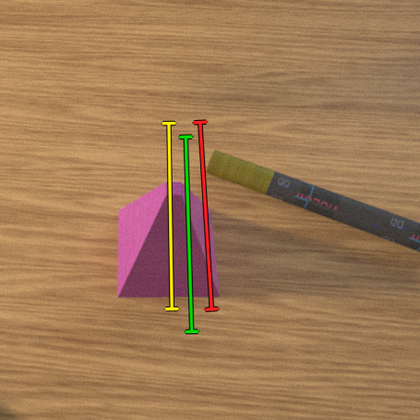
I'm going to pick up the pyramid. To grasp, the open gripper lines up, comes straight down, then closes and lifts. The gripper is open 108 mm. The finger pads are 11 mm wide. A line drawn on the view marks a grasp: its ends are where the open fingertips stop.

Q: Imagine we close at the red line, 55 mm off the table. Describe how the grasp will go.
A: The fingers miss it, and close on air.
